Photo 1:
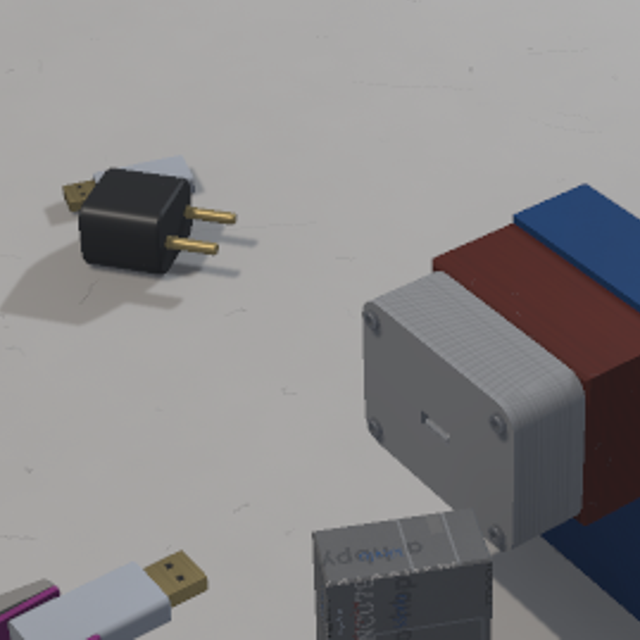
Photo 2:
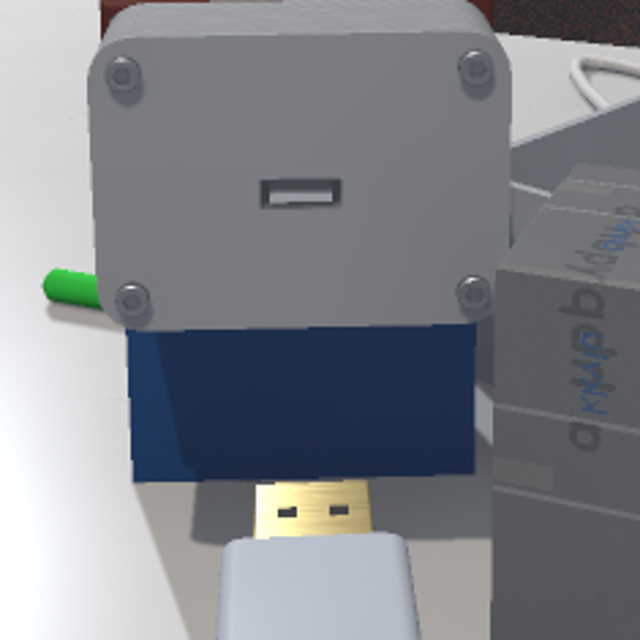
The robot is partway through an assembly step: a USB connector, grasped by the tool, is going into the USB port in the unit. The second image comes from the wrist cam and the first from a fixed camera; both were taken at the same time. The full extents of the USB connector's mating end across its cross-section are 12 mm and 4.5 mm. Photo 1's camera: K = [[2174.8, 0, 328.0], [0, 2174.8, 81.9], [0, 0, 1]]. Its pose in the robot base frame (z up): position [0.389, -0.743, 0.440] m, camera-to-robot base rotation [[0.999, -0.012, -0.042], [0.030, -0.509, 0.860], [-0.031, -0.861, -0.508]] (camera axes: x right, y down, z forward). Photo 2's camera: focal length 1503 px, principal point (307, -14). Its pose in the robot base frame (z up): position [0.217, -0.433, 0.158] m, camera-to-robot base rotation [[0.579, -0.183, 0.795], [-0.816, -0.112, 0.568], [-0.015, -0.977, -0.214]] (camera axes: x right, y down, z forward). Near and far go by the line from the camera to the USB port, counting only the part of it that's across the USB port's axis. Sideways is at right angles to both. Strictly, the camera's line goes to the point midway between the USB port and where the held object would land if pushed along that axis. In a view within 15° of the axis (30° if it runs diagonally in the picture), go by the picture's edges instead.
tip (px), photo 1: (195, 569)
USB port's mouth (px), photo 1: (435, 429)
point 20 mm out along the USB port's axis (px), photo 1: (371, 459)
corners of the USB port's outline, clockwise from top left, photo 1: (420, 409), (449, 434), (449, 449), (420, 424)
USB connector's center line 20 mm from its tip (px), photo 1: (123, 604)
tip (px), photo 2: (312, 500)
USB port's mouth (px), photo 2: (300, 193)
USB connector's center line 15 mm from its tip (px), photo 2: (315, 586)
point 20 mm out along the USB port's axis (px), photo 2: (302, 244)
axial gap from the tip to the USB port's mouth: 73.0 mm
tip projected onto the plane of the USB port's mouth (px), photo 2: (301, 239)
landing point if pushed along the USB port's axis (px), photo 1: (435, 451)

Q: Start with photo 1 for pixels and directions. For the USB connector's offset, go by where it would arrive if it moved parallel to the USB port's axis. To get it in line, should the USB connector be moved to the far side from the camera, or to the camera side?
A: To the camera side, 5.3 mm.
